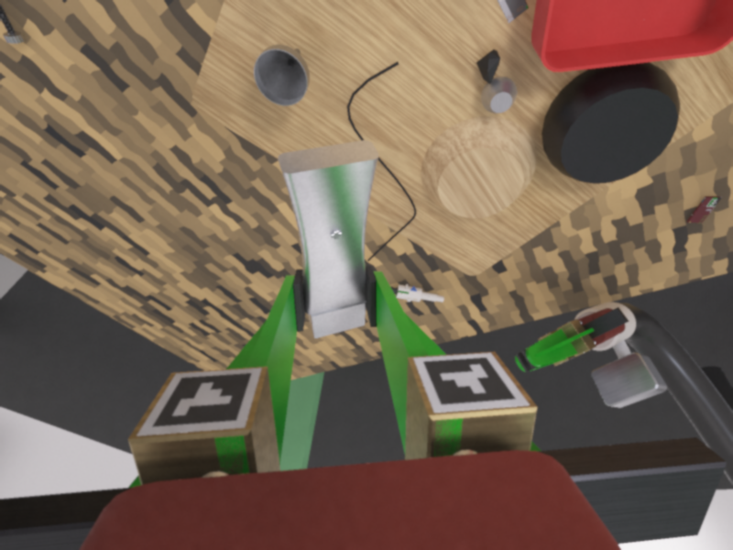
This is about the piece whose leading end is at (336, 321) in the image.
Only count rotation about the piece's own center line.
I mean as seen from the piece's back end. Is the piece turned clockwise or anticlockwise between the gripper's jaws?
Anticlockwise

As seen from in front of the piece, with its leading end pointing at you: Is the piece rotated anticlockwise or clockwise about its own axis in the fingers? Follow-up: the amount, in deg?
Clockwise, 13°

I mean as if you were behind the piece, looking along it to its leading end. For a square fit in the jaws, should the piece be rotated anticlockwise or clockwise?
Clockwise
